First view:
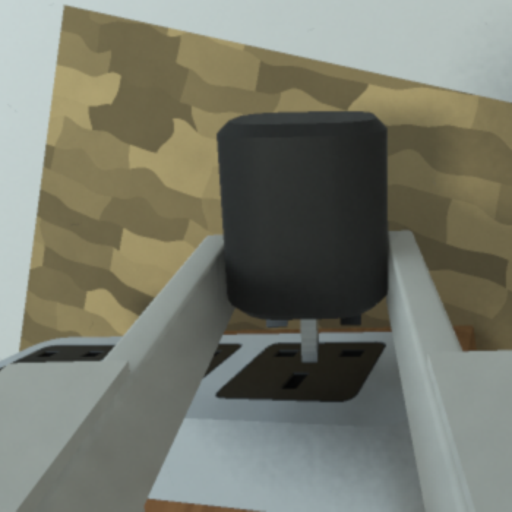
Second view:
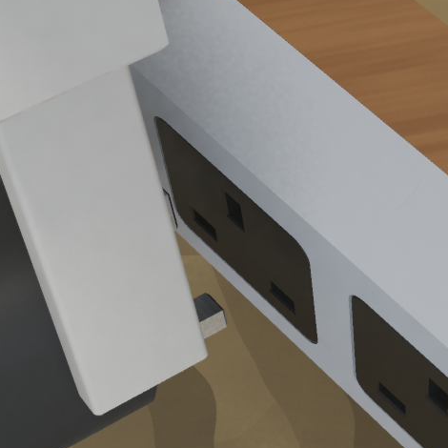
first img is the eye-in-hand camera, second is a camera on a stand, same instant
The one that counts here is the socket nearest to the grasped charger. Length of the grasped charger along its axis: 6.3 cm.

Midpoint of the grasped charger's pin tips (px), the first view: (312, 340)
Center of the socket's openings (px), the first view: (305, 367)
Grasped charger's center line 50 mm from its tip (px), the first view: (306, 166)
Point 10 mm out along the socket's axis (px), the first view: (300, 334)
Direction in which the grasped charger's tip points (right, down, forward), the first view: [0.02, 0.98, 0.17]
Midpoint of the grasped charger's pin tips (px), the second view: (178, 238)
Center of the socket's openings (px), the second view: (237, 232)
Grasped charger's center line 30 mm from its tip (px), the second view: (28, 314)
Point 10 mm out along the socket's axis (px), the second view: (195, 265)
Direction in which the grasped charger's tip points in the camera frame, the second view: [0.83, -0.44, 0.34]
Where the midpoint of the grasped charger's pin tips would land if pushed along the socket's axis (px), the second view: (217, 207)
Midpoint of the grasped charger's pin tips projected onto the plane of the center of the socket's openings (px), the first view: (317, 372)
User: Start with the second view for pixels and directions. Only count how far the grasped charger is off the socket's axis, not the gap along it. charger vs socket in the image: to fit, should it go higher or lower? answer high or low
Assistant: low
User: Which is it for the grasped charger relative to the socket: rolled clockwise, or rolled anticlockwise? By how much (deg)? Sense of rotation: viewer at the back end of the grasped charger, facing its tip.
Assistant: Anticlockwise, 19 degrees
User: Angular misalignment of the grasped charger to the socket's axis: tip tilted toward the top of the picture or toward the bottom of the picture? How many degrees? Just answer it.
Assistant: Down, 11 degrees
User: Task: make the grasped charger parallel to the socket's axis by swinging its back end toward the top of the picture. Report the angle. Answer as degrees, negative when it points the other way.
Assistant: -11
